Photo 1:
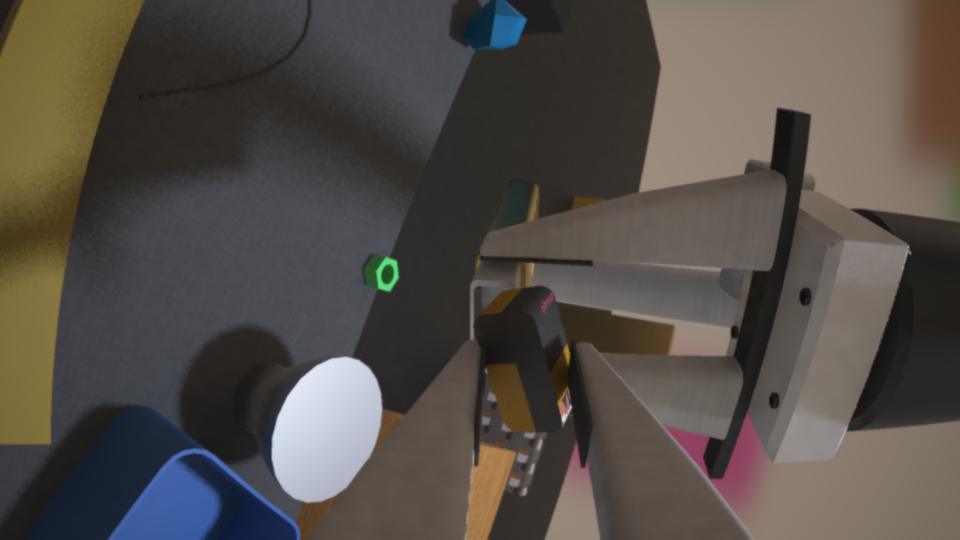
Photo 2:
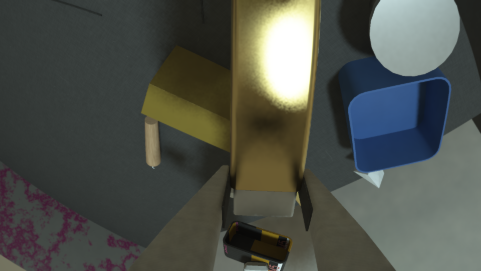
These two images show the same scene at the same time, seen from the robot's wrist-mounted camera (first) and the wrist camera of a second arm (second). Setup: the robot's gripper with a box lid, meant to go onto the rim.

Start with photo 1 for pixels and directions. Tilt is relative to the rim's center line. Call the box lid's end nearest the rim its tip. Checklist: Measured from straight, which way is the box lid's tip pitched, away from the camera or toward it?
The tip is pitched 2° toward the camera.
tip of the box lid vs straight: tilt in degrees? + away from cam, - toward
-2°
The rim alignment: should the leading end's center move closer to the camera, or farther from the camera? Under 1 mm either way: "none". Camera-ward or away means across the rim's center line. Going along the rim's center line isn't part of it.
Farther
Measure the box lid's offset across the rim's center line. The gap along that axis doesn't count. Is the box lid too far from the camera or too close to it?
Too close to the camera, by 3 mm.
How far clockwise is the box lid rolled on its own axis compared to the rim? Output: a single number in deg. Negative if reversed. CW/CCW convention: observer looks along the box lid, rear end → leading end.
-18
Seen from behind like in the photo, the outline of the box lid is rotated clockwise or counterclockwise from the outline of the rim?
counterclockwise
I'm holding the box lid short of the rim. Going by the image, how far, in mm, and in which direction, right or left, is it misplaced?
13 mm, right
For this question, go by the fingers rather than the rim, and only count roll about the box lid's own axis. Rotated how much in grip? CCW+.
+18°
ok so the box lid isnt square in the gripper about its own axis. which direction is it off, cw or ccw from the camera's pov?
ccw
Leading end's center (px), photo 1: (538, 346)
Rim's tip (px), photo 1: (492, 329)
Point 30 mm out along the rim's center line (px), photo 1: (475, 393)
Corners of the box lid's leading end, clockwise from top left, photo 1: (494, 291), (552, 283), (581, 398), (526, 400)
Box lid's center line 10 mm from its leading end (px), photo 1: (525, 366)
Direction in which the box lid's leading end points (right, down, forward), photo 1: [0.42, -0.34, 0.84]
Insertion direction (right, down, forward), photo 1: [0.16, -0.37, 0.92]
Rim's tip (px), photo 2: (263, 208)
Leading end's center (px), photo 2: (257, 241)
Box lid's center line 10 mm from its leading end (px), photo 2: (256, 249)
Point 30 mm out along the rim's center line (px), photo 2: (259, 247)
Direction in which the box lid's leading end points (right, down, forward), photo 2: [-0.01, -0.77, -0.63]
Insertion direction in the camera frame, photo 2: [0.01, -0.91, -0.41]
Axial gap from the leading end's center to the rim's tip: 10 mm
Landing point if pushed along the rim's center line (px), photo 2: (259, 226)
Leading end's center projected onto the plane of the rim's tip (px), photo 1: (540, 326)
